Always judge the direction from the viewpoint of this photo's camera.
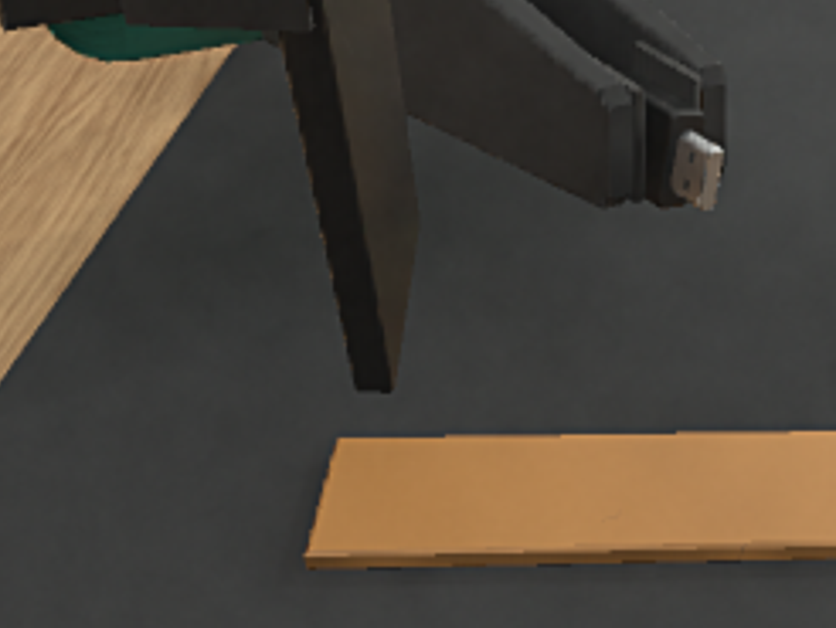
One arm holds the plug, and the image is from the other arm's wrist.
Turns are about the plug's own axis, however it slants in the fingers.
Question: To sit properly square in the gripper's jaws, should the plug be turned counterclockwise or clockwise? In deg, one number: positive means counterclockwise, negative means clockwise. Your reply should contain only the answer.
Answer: 12
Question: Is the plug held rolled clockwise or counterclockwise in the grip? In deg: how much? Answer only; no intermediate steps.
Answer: Clockwise, 12°
